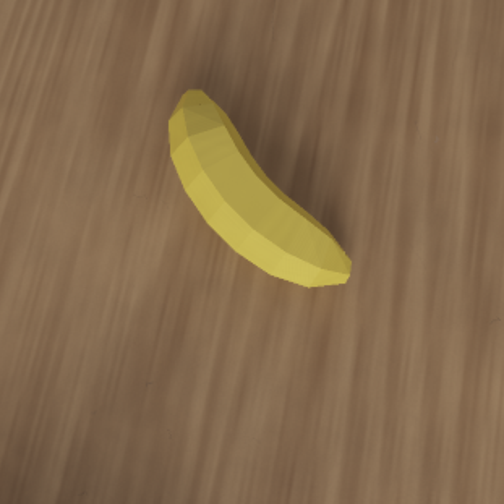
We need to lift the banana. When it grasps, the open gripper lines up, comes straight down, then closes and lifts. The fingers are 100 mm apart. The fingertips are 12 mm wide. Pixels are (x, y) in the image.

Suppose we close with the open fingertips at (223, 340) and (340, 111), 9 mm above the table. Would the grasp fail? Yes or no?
No
